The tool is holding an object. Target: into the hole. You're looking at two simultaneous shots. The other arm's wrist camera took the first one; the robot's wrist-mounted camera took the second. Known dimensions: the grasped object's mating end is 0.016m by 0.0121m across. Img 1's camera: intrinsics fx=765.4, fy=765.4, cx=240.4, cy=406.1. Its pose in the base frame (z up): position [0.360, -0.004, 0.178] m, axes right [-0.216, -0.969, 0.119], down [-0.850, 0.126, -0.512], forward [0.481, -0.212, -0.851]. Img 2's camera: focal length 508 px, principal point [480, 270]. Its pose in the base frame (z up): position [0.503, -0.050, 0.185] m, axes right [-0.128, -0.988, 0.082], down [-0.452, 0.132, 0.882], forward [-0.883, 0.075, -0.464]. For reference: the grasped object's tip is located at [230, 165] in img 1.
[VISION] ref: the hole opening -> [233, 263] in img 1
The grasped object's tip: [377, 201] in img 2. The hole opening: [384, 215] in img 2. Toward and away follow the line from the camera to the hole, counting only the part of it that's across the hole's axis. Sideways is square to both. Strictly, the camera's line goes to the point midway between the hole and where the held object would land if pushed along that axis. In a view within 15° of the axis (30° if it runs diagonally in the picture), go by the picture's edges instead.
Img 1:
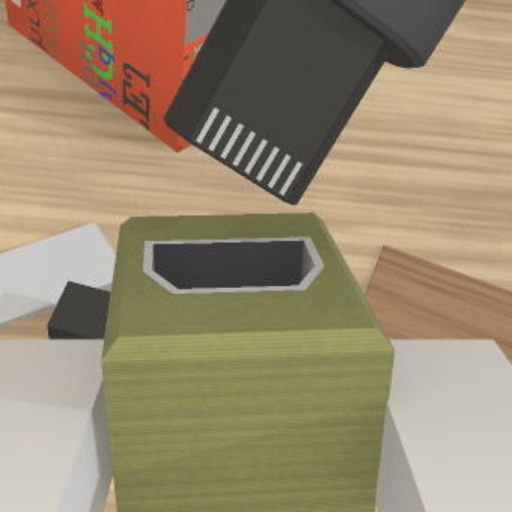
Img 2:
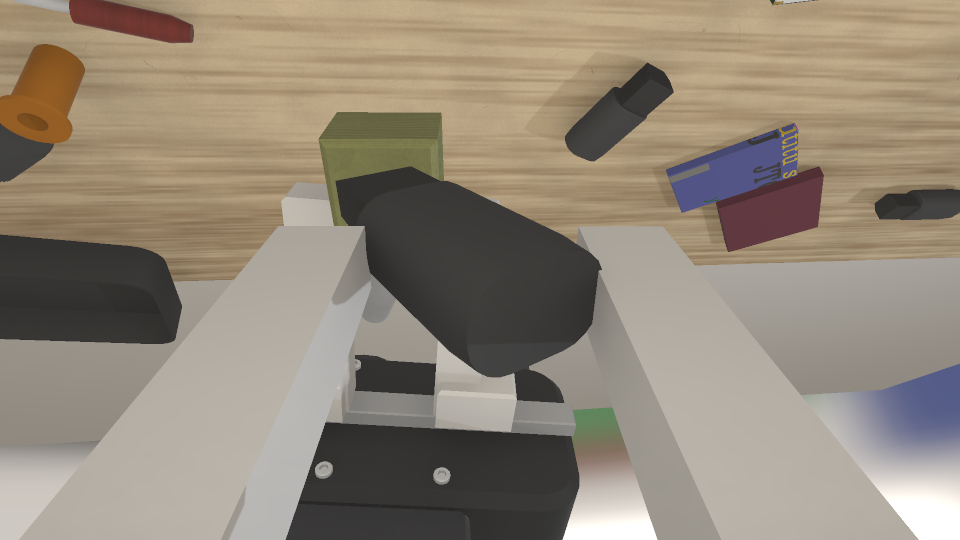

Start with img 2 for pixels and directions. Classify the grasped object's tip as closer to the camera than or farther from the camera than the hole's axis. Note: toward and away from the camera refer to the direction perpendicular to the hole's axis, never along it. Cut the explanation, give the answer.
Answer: closer
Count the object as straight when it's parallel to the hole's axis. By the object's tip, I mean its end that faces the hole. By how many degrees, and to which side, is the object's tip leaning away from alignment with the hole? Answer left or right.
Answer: 27 degrees, left
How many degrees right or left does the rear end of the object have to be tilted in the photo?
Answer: 27° left.
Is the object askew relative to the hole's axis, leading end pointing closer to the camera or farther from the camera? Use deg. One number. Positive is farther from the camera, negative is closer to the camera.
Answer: 20
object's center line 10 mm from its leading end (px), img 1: [281, 77]
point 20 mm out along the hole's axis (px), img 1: [233, 48]
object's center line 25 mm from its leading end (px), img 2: [435, 242]
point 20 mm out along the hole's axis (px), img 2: [370, 265]
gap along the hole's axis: 0.8 cm
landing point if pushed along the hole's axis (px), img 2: [383, 185]
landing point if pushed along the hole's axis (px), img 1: [231, 238]
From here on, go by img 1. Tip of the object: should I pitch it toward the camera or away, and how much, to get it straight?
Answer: Away, 11°
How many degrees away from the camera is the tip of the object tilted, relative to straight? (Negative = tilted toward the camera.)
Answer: -11°
